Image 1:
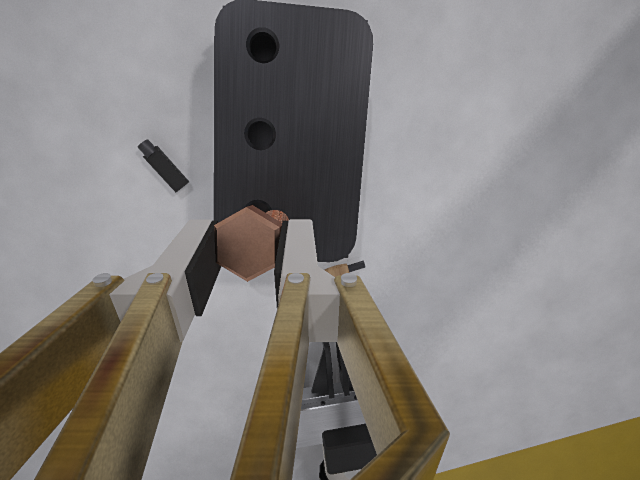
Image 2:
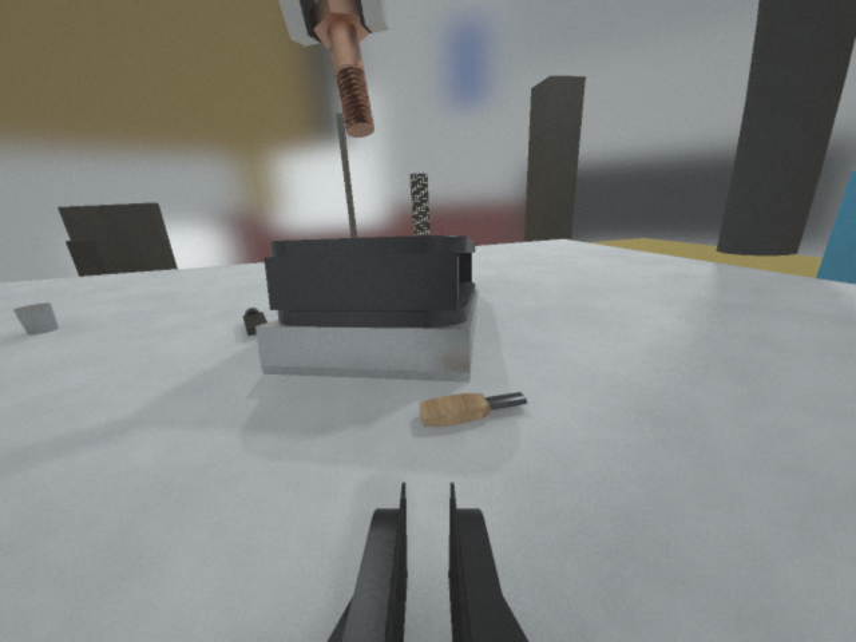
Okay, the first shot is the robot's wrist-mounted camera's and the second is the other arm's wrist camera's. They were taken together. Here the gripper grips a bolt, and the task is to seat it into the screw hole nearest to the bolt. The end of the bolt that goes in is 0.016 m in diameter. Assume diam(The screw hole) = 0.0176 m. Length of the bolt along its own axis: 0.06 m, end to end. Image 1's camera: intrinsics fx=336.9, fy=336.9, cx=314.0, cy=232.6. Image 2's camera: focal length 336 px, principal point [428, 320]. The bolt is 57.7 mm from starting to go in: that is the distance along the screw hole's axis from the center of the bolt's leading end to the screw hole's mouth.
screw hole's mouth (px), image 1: [257, 214]
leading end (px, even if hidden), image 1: [275, 223]
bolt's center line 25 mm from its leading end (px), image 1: [265, 231]
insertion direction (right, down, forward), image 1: [-0.08, -0.20, 0.98]
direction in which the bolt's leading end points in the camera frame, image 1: [0.07, -0.17, 0.98]
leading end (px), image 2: [360, 131]
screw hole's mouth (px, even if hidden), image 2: [340, 241]
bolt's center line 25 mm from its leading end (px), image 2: [351, 82]
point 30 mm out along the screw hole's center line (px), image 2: [336, 186]
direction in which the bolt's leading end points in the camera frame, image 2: [0.17, 0.97, 0.14]
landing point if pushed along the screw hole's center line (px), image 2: [367, 241]
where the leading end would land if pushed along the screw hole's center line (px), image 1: [278, 210]
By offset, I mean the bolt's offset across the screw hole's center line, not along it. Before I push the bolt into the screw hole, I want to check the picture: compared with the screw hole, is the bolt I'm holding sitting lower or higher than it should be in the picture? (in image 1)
higher
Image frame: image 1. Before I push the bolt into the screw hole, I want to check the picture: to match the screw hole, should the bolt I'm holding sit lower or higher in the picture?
lower
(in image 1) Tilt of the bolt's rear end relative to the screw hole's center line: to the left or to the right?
left
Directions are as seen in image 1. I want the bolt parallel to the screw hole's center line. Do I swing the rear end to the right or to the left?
right
